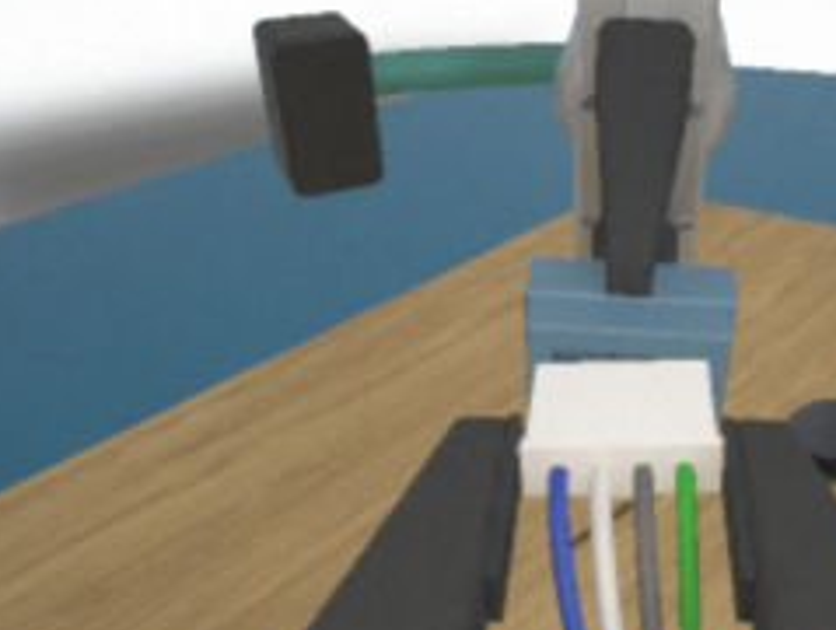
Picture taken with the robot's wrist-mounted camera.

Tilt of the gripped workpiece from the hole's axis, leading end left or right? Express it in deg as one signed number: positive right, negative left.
-2
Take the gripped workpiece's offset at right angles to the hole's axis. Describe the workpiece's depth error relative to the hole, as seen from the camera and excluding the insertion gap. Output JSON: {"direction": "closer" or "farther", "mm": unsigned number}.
{"direction": "closer", "mm": 14}
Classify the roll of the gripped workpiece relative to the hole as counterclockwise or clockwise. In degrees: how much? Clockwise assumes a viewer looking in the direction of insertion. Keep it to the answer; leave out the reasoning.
Counterclockwise, 4°
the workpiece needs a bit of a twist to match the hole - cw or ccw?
cw
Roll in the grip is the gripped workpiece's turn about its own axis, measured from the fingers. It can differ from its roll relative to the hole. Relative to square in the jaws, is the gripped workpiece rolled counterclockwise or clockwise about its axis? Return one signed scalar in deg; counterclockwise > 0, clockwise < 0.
2
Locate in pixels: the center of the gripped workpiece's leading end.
(622, 382)
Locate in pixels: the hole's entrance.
(626, 374)
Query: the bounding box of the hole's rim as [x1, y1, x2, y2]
[553, 350, 701, 397]
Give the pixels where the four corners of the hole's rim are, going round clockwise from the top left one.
(553, 350), (701, 358), (697, 397), (553, 389)
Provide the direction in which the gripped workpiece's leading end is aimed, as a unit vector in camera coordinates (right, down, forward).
[-0.01, -0.57, 0.82]
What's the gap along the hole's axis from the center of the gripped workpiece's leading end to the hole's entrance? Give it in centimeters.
2.1 cm
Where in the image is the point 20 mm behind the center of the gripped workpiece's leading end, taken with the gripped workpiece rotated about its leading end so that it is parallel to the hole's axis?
(616, 465)
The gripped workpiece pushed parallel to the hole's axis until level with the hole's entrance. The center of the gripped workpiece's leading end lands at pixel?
(627, 313)
